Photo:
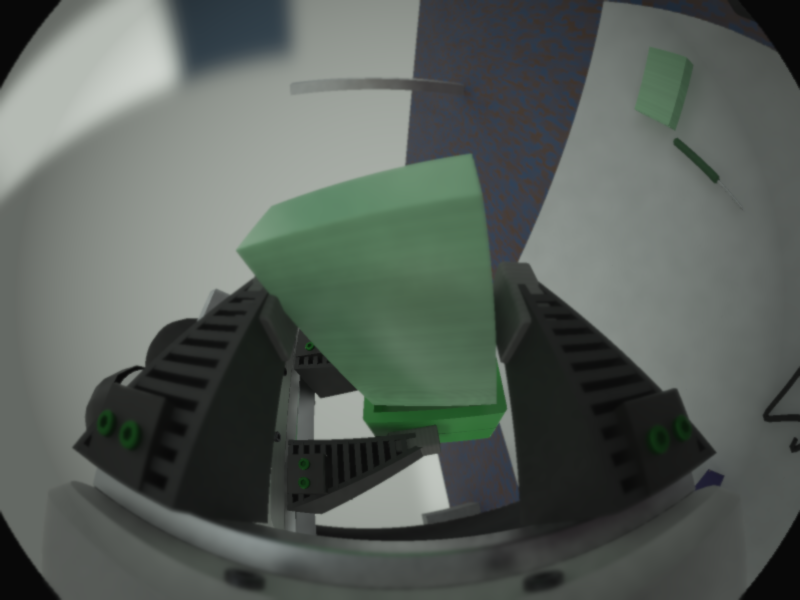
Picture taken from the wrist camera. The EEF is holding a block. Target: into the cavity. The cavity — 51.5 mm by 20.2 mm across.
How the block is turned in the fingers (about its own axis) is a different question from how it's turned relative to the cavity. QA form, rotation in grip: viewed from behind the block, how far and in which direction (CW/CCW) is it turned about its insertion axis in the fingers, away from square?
8° CW
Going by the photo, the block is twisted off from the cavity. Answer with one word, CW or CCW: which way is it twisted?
CW
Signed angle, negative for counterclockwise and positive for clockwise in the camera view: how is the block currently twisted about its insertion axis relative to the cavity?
8°
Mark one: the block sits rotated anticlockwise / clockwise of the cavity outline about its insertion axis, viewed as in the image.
clockwise
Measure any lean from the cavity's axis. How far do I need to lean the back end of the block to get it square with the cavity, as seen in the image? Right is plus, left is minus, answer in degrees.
11°
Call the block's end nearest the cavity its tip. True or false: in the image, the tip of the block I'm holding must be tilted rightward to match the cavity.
False
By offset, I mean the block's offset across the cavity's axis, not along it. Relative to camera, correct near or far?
Far
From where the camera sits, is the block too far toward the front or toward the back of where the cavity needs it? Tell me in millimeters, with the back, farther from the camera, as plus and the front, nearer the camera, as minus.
-3.5 mm
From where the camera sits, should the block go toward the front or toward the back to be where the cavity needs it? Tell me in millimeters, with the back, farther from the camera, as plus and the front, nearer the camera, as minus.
+3.5 mm
